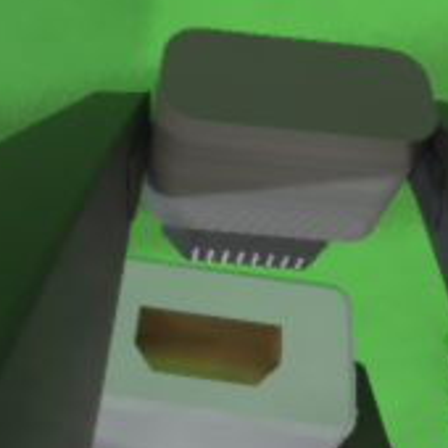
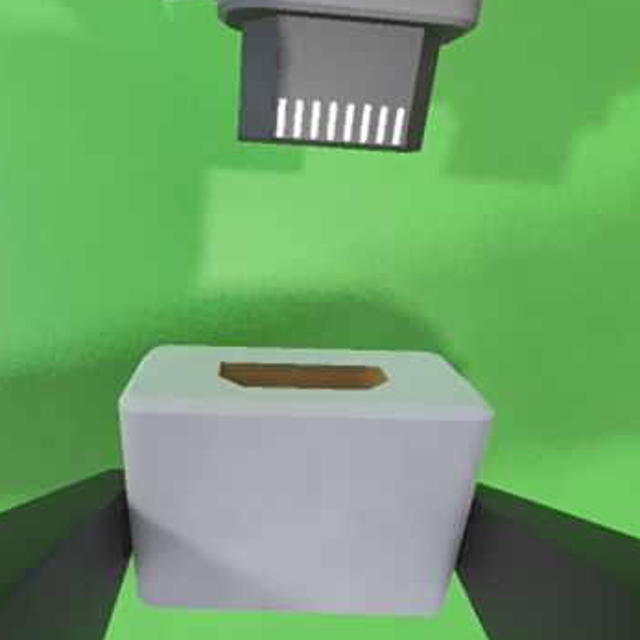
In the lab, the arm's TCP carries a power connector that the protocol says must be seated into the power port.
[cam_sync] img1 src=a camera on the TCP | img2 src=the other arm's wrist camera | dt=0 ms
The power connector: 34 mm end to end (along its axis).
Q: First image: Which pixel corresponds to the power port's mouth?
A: [208, 346]

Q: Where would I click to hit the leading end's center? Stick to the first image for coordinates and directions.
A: [244, 234]

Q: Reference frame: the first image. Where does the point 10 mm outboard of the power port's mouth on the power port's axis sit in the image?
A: [214, 322]

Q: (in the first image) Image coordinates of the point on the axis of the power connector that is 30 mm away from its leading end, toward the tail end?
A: [290, 105]

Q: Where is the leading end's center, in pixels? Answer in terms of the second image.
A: [329, 146]

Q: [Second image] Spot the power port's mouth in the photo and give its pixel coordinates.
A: [302, 375]

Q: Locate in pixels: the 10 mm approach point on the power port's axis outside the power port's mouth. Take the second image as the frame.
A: [308, 304]

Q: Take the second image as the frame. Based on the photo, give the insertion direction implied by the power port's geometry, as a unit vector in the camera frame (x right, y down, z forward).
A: [-0.02, 0.90, 0.44]

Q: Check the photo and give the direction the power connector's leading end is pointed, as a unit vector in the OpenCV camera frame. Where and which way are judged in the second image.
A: [-0.06, 0.90, 0.43]

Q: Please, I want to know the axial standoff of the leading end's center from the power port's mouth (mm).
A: 28.6 mm

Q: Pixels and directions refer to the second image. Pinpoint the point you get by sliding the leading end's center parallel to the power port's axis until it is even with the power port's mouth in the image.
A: [311, 363]

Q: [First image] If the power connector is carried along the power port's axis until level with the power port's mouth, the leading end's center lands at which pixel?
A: [222, 314]

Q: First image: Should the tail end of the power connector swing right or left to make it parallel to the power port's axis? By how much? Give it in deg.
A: left, 2 deg

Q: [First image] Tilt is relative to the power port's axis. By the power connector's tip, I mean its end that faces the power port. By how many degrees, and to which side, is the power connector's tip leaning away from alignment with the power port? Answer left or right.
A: 2 degrees, left

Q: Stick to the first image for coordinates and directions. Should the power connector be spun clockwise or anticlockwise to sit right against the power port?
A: clockwise

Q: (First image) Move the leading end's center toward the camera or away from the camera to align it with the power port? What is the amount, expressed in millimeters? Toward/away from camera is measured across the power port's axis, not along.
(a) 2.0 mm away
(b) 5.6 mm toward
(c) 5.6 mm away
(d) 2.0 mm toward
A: b

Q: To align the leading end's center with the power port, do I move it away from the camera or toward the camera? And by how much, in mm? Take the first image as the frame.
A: toward, 5.6 mm
